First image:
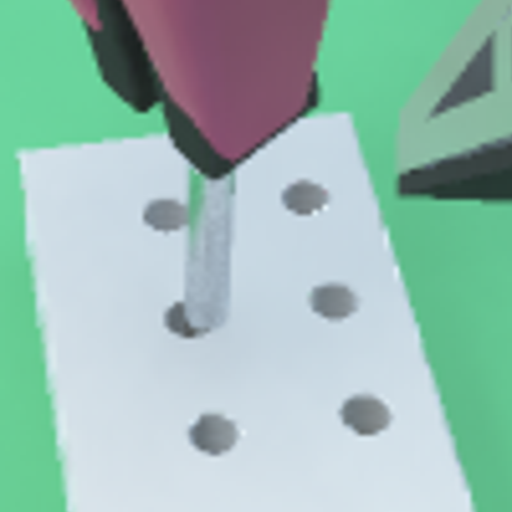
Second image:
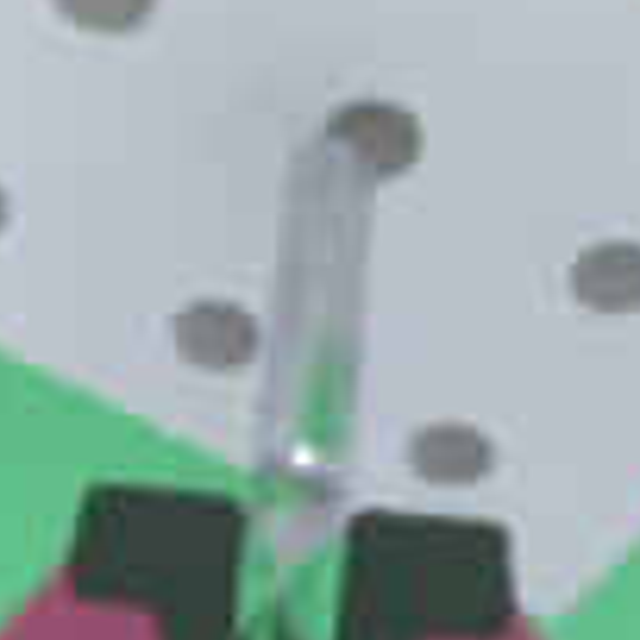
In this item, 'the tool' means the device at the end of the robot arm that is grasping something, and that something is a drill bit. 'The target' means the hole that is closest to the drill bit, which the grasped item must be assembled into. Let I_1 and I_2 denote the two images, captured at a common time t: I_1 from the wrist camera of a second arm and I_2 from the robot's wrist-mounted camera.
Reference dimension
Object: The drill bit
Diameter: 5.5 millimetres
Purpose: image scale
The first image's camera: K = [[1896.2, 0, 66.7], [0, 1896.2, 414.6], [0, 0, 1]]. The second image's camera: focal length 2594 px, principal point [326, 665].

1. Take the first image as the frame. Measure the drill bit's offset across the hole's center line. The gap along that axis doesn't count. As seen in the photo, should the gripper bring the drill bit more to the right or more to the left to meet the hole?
It should bring it more to the left.
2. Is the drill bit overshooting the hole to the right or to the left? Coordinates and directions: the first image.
right
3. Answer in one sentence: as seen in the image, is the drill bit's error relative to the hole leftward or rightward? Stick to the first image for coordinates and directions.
Its error is rightward.
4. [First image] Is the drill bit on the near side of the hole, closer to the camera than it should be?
Yes
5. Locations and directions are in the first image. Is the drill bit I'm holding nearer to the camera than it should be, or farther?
It's nearer than it should be.
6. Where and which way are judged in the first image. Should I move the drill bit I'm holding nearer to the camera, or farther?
I should move it farther.
